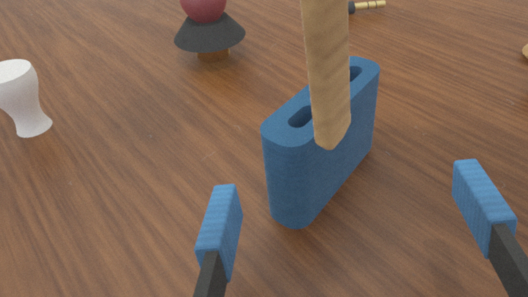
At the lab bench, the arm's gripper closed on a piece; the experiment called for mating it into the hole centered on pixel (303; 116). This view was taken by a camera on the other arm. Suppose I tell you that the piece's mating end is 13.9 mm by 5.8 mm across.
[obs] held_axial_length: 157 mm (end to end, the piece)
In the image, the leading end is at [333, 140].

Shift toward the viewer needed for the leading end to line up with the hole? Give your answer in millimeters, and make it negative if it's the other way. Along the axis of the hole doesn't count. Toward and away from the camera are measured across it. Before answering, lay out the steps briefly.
Leading end at [333, 140], hole at [303, 116]
Gap along the axis ≈ 20.2 mm
Pushed straight in, it lands at [332, 187]
Its miss has a component of 70.7 px toward the viewer
Scale that way ≈ 1.91 px/mm
Offset = 70.7 / 1.91 = 37.0 mm
Answer: -37.0

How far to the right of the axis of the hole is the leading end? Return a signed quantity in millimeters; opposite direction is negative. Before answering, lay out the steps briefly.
Leading end at [333, 140], hole at [303, 116]
Gap along the axis ≈ 20.2 mm
Pushed straight in, it lands at [332, 187]
Its miss has a component of 28.2 px to the right
Scale that way ≈ 2.79 px/mm
Offset = 28.2 / 2.79 = 10.1 mm
Answer: 10.1

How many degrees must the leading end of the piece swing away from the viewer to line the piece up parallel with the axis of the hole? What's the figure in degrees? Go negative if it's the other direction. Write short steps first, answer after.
If it were straight, the piece would be seen about 48° from end-on
It's seen about 45° from end-on
Its tail end leans 48 - 45 = 3° toward the viewer, so its leading end points away from the viewer
Answer: -3

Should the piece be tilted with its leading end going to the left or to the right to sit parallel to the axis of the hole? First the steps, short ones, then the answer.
Leading end at [333, 140]
30 mm back along its center line: [328, 51]
If it were straight, that would be at [336, 47]
The difference has a component of 8.6 px to the left
At about 4.16 px/mm, that's 8.6 / 4.16 = 2.1 mm
Its tail end leans asin(2.1 / 30) = 4° that way, so its leading end points to the right
Answer: Left
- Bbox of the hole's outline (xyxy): [287, 105, 318, 127]
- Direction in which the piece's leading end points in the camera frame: [0.09, 0.76, 0.65]
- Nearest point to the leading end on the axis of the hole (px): [301, 72]
